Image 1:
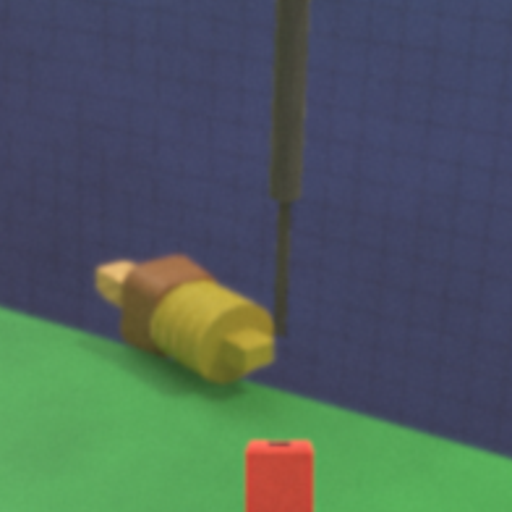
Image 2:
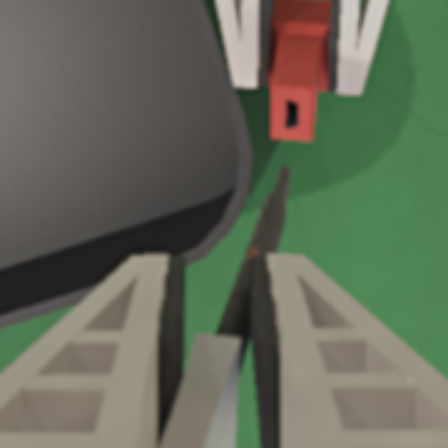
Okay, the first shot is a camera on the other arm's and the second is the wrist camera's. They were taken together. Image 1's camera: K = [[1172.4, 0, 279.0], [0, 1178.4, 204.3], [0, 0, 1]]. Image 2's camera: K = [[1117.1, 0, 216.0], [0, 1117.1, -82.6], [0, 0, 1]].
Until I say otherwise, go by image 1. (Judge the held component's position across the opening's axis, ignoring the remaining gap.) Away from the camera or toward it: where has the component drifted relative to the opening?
Away from it
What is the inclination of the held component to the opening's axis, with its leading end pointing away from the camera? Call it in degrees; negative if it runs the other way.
20.6
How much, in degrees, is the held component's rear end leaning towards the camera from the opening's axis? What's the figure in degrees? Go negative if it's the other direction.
20.6
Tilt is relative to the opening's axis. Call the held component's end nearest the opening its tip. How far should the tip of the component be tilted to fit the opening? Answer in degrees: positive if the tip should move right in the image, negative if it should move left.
+2.3°
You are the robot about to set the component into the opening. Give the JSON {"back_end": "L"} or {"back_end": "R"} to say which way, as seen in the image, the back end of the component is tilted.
{"back_end": "R"}
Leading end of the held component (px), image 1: [279, 329]
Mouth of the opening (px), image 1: [279, 444]
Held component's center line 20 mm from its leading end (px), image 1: [287, 131]
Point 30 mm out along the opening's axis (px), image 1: [279, 135]
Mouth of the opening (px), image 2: [292, 114]
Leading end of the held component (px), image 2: [285, 180]
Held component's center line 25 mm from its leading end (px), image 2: [262, 249]
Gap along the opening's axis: 11.0 mm
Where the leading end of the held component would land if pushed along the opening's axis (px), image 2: [291, 132]
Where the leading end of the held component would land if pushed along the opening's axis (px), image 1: [279, 441]
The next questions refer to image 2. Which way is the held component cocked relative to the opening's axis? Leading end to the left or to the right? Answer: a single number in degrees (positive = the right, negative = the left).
3.9
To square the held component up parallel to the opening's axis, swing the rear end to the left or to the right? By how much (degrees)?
3.9 deg right
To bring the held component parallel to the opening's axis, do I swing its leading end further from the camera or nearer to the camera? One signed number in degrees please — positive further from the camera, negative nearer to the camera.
-20.3
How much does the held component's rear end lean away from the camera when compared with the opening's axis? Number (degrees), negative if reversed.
-20.3
